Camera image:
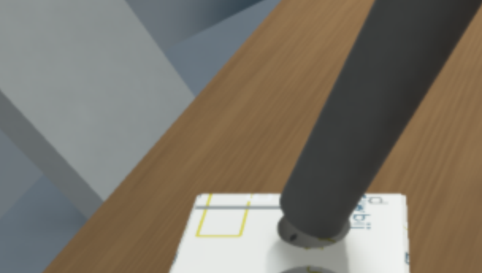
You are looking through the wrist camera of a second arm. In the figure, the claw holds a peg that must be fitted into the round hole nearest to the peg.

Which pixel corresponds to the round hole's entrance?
(313, 225)
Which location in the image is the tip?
(312, 211)
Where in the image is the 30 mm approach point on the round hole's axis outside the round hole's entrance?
(295, 32)
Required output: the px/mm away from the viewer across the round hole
3.5
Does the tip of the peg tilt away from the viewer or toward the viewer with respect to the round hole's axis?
Away
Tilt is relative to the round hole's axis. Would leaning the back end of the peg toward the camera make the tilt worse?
Yes
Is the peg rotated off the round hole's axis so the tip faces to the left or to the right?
Left
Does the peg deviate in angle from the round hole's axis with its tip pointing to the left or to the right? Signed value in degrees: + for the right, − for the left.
-26
